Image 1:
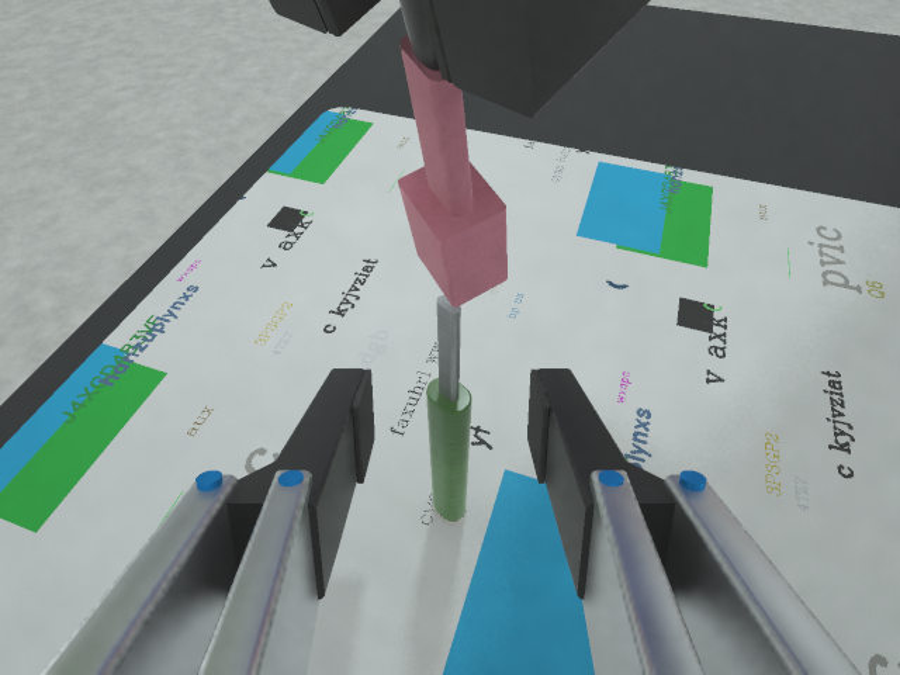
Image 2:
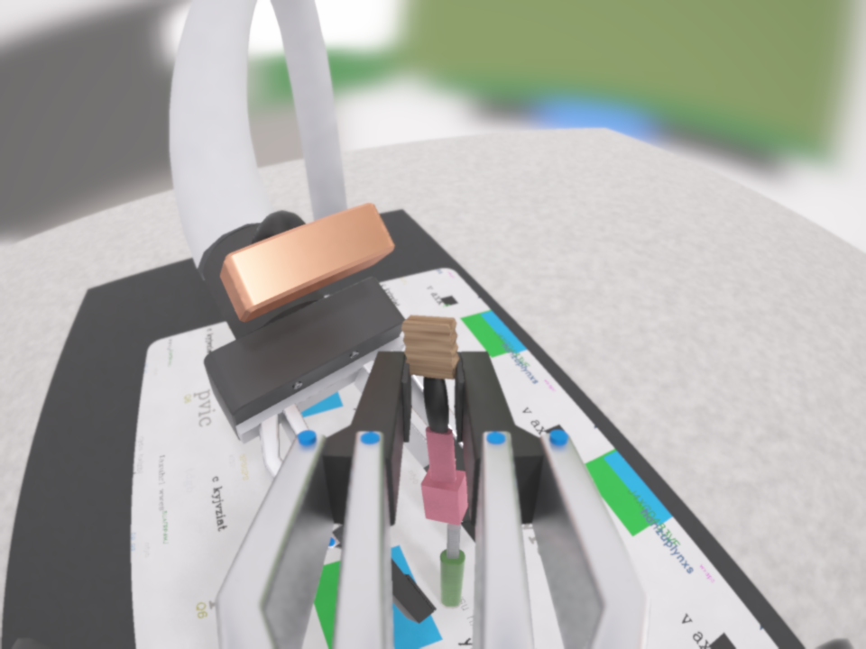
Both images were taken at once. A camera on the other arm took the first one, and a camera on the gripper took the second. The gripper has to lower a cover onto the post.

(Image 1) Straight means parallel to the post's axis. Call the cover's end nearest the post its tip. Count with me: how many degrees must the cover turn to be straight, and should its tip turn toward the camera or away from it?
12.3 degrees, toward the camera.
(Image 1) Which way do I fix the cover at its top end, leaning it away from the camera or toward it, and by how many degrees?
Away from the camera, 12.3°
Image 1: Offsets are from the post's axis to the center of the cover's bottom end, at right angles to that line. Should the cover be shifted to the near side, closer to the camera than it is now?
No
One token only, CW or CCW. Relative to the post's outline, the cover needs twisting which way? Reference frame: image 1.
CCW
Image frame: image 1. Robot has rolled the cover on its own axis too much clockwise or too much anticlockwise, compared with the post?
clockwise
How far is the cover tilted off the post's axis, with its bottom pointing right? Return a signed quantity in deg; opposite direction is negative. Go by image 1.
5.9
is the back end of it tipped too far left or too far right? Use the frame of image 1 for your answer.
left
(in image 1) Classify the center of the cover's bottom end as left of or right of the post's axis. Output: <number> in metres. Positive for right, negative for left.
0.0025
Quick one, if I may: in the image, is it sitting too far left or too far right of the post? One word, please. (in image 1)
right
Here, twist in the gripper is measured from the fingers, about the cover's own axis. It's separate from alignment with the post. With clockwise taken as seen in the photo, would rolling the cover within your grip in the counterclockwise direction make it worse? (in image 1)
No
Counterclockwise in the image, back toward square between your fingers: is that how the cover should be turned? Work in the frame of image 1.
Yes
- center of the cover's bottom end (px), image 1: (461, 266)
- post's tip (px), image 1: (448, 304)
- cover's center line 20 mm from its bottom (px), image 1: (450, 193)
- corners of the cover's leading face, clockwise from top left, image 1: (415, 253), (468, 225), (509, 279), (454, 309)
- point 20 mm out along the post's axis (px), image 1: (448, 229)
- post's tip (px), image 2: (453, 526)
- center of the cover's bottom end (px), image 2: (446, 512)
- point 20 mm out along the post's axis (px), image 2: (454, 503)
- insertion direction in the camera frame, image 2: [0.02, 0.80, 0.60]
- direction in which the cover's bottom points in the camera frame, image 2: [0.08, 0.91, 0.40]
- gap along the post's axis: 0.0129 m
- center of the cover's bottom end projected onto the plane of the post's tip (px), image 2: (446, 526)
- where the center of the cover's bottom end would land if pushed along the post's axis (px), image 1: (460, 311)
